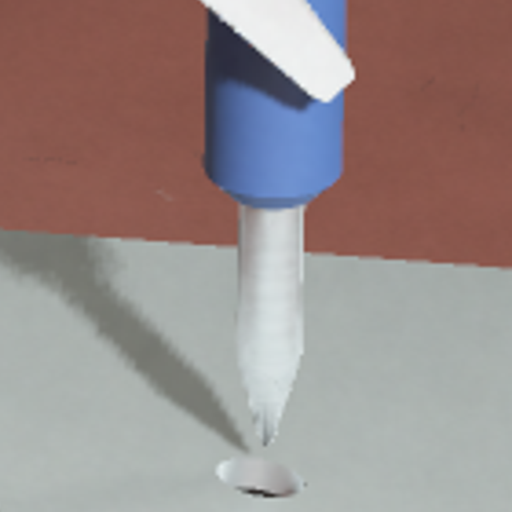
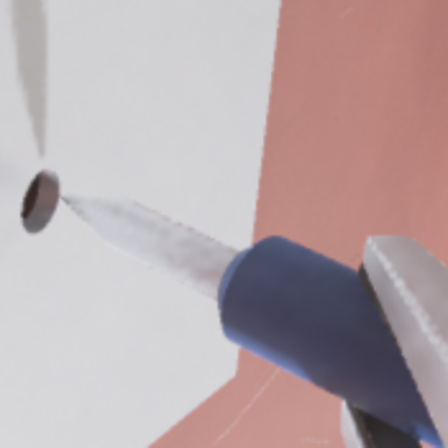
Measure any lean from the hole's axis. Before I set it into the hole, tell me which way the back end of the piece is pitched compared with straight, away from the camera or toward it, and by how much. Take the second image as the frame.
Toward the camera by 7°
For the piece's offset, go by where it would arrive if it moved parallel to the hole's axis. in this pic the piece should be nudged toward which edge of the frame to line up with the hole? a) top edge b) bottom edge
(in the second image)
b
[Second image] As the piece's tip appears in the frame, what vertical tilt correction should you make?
Tip tilted down
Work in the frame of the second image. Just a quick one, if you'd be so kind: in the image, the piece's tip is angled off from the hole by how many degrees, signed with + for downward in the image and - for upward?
-7°
